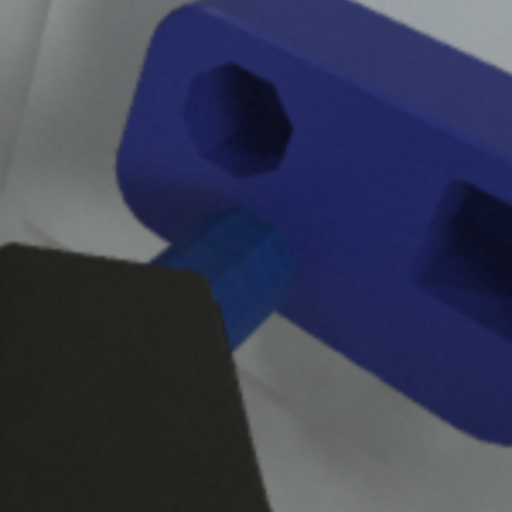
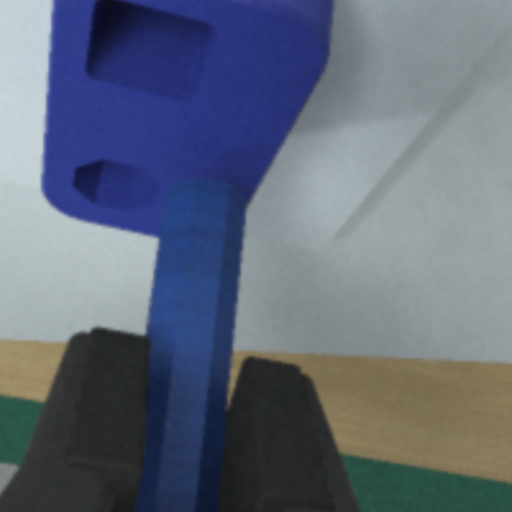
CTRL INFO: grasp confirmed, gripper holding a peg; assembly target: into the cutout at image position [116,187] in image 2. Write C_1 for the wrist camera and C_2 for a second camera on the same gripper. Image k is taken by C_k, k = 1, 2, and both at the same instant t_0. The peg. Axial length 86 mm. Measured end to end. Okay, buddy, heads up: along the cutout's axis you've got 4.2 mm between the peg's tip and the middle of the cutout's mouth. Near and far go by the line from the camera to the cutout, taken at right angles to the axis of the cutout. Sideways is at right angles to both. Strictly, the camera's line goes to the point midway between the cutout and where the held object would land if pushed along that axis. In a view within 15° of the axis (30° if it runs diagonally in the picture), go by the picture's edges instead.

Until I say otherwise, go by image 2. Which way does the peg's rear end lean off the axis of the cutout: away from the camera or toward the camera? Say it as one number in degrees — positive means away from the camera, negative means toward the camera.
1

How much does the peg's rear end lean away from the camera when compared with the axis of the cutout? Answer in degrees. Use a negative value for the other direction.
1

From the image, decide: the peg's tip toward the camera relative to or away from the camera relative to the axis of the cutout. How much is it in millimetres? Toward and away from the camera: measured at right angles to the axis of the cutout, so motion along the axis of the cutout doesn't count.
toward, 7.2 mm

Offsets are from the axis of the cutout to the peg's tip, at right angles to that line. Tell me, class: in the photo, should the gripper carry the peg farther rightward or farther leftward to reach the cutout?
It should carry it farther leftward.

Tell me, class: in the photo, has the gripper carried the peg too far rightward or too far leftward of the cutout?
It has carried it too far rightward.
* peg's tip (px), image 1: [245, 257]
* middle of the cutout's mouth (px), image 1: [235, 121]
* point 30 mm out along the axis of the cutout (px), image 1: [107, 209]
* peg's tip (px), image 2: [205, 201]
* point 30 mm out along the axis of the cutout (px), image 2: [85, 347]
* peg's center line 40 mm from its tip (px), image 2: [176, 441]
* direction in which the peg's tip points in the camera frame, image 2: [0.12, -0.93, 0.35]
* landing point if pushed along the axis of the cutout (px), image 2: [208, 179]
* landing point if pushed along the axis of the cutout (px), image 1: [260, 243]

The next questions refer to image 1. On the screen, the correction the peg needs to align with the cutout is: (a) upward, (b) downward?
(a) upward

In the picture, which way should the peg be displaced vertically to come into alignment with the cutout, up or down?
Up
